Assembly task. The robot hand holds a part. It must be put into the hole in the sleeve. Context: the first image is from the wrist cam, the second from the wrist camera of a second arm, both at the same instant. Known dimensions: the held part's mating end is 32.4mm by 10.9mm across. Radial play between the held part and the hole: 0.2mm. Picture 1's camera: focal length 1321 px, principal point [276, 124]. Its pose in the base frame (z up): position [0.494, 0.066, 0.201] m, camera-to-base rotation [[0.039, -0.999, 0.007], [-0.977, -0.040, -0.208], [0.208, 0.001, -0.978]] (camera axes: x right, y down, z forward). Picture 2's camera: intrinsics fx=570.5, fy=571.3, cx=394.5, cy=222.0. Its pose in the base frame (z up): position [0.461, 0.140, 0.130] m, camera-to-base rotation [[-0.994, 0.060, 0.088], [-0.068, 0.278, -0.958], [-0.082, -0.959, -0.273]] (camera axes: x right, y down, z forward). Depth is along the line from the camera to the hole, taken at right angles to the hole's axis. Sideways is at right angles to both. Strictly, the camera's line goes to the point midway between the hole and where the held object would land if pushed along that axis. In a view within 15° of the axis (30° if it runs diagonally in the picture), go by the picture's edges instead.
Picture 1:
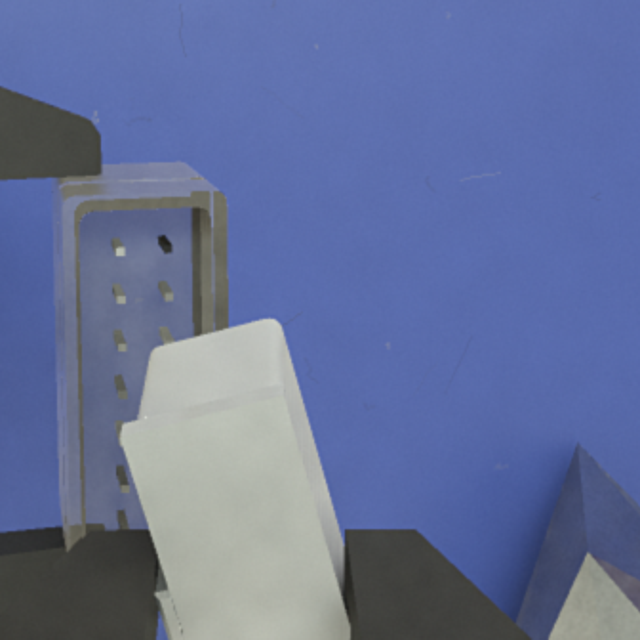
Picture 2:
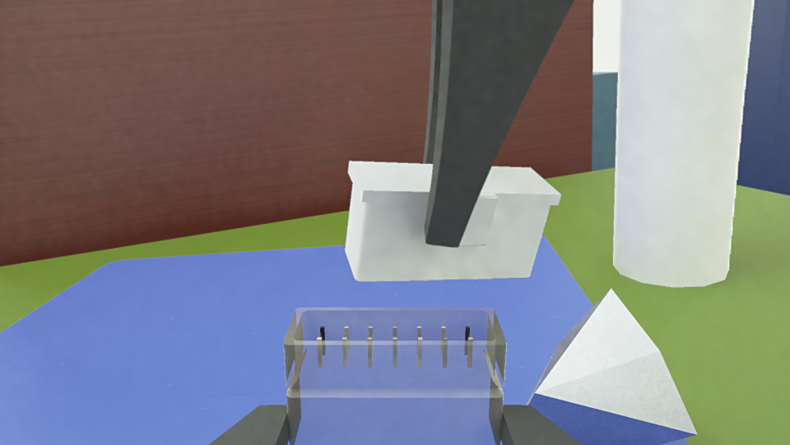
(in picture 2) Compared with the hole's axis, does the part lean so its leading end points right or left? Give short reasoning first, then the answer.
Leading end at [437, 263]
10 mm back along its center line: [447, 214]
If it were straight, that would be at [439, 210]
The difference has a component of 8.5 px right
At about 5.78 px/mm, that's 8.5 / 5.78 = 1.5 mm
Its rear end leans asin(1.5 / 10) = 9° that way, so its leading end points left
So: Left
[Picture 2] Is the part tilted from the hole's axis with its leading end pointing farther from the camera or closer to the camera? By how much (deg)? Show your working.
Leading end at [437, 263]
10 mm back along its center line: [447, 214]
If it were straight, that would be at [439, 210]
The difference has a component of 2.8 px closer to the camera
At about 1.52 px/mm, that's 2.8 / 1.52 = 1.8 mm
Its rear end leans asin(1.8 / 10) = 10° that way, so its leading end points farther from the camera
So: Farther, 10 degrees
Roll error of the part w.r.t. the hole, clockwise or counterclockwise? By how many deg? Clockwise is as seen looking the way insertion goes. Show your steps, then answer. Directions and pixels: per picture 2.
Across its leading end, its midline runs from [349, 265] to [518, 262]
Matched to the hole, that would run from [348, 252] to [525, 275]
So it's rolled about 15° counterclockwise
So: Counterclockwise, 15 degrees
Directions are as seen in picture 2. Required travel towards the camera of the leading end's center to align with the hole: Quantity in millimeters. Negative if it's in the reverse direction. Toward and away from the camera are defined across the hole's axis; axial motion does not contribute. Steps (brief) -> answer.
Picture 2: leading end at [437, 263], hole at [395, 324]
Picture 1: leading end at [265, 509], hole at [149, 398]
Let g be the gap along the axis, d the offset away from picture 2's camera, and s the offset to the right in picture 2
s ≈ 7.3 mm
In picture 2 it looks 10.7 mm out along the axis: 0.9 g + 0.44 d - 0.02 s = 10.7
In picture 1 it looks 5.5 mm across the axis (right is positive): 0.93 d - 0.37 s = 5.5
Solving: g = 7.7 mm, d = 8.8 mm
So: +8.8
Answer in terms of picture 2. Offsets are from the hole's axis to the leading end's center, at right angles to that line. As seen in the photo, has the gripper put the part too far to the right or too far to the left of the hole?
It has put it too far to the right.
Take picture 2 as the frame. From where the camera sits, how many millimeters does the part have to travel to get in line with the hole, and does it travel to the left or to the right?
7.3 mm, to the left
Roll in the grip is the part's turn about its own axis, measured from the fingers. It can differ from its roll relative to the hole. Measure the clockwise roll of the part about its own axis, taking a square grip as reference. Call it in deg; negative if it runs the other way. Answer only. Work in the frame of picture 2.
-15
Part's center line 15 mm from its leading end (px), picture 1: [267, 616]
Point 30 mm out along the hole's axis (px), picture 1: [201, 532]
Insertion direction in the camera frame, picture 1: [-0.21, -0.08, 0.98]
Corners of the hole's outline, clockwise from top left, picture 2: [303, 310], [486, 310], [497, 340], [292, 340]
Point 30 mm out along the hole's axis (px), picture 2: [395, 147]
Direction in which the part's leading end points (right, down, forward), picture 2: [-0.14, 0.88, 0.45]
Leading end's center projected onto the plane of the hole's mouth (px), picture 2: [436, 303]
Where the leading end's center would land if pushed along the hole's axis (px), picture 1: [248, 477]
